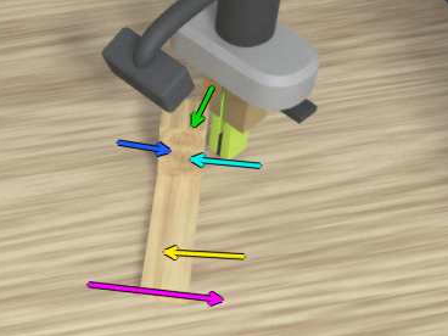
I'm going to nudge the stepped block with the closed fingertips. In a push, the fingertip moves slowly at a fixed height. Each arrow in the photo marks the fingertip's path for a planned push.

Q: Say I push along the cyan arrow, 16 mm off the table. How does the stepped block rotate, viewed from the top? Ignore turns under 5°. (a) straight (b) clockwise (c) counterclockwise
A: c
